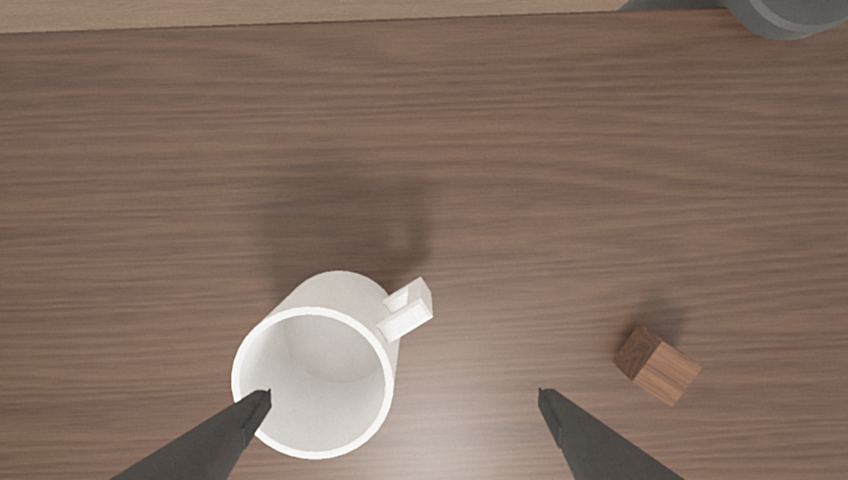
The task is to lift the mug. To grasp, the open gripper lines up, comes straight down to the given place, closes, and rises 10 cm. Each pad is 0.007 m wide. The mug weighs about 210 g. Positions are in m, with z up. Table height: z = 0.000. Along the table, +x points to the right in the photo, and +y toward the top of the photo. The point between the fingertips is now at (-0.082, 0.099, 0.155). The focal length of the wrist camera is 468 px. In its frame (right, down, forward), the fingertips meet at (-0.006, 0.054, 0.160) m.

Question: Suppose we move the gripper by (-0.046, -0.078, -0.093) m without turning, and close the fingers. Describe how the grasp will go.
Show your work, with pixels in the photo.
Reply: Open fingertips: (249, 447) and (410, 447)
Their height above the table: 0.062 m
Way in: clear.
Between the pads: nothing. They close 0.003 m to the side of it.
Answer: The fingers miss it, and close on air.
